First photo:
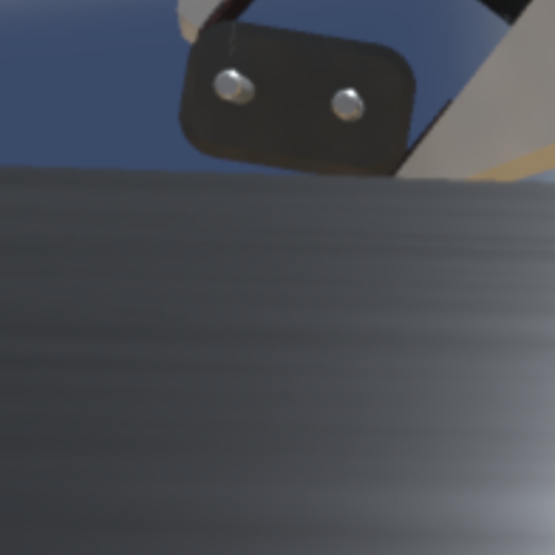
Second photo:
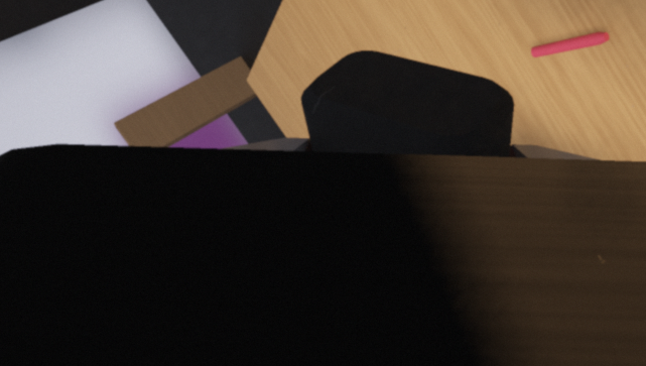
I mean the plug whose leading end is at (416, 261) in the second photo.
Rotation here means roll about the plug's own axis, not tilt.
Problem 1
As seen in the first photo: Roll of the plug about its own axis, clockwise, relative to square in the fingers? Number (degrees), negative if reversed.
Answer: -29
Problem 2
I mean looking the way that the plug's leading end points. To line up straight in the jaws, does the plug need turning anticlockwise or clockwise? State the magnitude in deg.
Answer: 29 degrees anticlockwise
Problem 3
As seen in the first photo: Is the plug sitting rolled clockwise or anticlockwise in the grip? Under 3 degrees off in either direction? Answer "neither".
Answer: anticlockwise
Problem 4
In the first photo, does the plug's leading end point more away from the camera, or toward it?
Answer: toward
